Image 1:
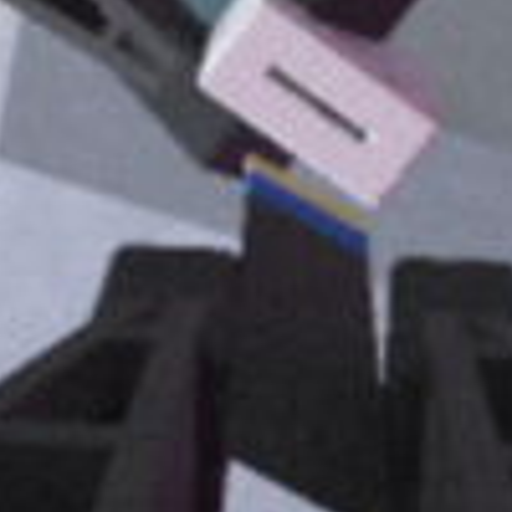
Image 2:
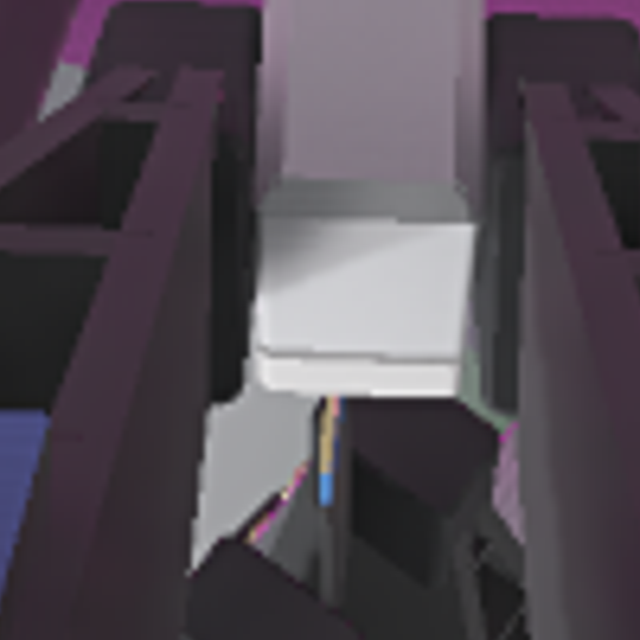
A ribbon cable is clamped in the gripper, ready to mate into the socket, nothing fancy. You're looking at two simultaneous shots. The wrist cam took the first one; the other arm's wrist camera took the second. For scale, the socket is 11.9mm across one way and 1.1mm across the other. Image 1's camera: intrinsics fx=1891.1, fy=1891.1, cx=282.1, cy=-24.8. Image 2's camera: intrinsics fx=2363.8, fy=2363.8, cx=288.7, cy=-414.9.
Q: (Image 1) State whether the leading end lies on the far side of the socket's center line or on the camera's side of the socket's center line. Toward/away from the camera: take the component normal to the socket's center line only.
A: Far side

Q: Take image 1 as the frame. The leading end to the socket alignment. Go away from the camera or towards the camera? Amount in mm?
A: 1.2 mm towards

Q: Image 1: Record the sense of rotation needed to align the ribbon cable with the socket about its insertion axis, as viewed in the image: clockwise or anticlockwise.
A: clockwise

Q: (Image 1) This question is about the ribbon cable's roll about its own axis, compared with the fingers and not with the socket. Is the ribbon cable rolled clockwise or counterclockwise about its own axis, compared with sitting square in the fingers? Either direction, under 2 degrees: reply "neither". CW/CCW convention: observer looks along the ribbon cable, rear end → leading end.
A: Clockwise

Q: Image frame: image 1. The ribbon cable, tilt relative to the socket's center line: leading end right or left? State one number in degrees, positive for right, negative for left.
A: -1
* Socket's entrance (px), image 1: (319, 104)
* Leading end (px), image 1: (306, 189)
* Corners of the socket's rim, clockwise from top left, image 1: (273, 65), (371, 135), (364, 144), (266, 74)
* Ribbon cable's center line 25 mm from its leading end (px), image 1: (308, 294)
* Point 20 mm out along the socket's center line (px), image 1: (317, 163)
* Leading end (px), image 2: (336, 365)
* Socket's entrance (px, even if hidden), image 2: (365, 210)
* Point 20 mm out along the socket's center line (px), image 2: (359, 344)
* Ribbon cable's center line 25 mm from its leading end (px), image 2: (336, 489)
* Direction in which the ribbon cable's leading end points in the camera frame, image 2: [-0.02, -0.62, -0.78]
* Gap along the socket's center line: 23.8 mm
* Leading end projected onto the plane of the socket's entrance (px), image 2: (339, 209)
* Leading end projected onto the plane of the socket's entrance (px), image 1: (310, 116)
